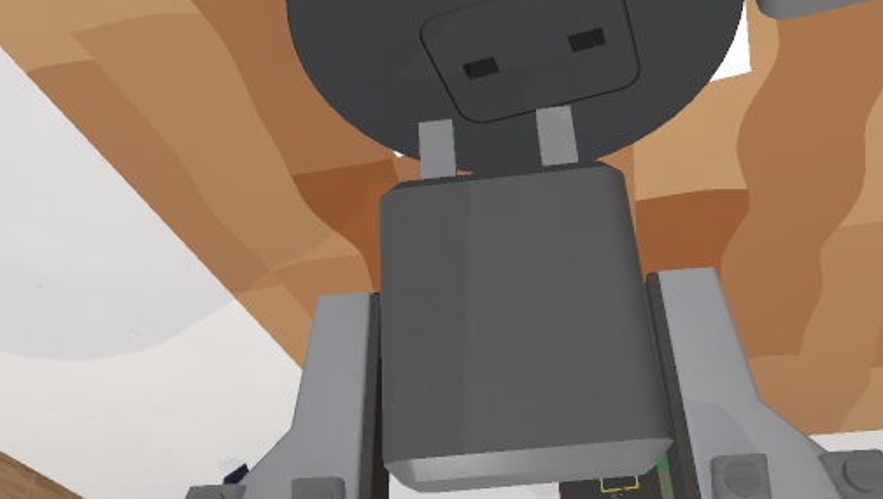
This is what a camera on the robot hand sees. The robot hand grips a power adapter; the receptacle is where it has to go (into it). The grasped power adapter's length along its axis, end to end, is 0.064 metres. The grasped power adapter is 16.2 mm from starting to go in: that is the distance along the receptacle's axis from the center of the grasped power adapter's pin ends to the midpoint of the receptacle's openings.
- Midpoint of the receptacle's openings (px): (532, 54)
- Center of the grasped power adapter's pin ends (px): (494, 117)
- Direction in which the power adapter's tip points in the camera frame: [-0.07, -0.89, 0.45]
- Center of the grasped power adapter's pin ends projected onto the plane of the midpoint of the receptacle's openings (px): (492, 59)
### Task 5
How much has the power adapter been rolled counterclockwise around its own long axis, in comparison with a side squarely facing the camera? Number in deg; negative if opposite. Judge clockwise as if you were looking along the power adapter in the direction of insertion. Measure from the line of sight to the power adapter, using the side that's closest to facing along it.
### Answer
1
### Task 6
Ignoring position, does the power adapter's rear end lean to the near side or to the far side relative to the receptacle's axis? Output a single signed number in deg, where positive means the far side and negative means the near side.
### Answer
12
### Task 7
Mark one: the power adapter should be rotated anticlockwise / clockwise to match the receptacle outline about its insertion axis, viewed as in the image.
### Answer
anticlockwise
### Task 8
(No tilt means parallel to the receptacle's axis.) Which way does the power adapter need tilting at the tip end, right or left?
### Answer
Right
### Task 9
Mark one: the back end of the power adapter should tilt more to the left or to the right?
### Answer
left
